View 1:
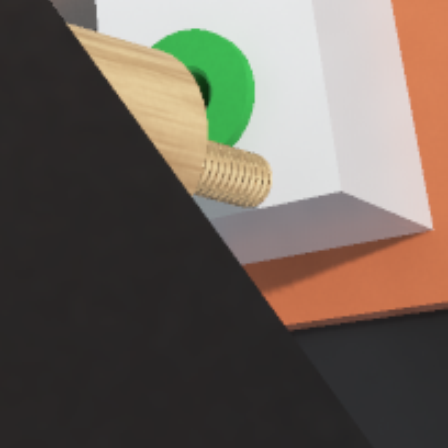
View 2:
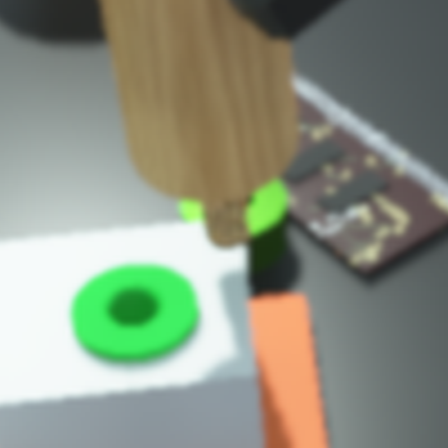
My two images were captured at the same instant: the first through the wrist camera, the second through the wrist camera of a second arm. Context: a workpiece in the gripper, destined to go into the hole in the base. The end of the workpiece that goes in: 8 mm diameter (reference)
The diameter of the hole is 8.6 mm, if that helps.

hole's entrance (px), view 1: [183, 96]
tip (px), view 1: [251, 181]
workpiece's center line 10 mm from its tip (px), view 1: [202, 167]
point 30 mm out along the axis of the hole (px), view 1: [62, 42]
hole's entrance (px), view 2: [133, 306]
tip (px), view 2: [227, 233]
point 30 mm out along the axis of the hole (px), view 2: [106, 160]
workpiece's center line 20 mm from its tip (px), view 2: [215, 152]
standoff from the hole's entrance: 3.5 mm
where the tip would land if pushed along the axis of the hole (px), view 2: [229, 249]
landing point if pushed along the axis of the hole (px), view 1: [264, 186]
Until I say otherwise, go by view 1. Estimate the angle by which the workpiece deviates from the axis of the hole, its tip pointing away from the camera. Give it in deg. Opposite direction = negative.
-9
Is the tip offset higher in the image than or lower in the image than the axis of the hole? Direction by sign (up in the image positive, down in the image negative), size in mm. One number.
-7.5
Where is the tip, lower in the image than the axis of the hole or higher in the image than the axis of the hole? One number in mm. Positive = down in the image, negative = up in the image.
7.5
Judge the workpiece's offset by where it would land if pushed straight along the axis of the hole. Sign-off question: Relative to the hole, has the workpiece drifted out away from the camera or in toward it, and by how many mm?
In toward the camera, 18.7 mm
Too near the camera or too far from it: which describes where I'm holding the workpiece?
Too near the camera.
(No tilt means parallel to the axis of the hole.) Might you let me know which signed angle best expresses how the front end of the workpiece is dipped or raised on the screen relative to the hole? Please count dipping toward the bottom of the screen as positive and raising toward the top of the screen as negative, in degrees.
-5°
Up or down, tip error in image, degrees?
Up 5°
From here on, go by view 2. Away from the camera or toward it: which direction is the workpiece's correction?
Toward the camera.
